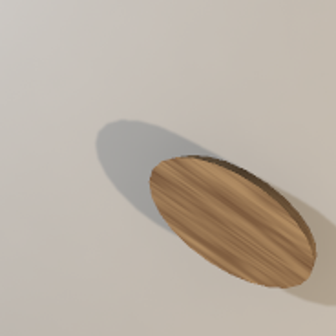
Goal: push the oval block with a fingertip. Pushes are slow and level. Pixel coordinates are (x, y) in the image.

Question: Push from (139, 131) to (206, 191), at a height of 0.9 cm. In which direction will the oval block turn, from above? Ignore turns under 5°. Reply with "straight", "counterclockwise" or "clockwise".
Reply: straight
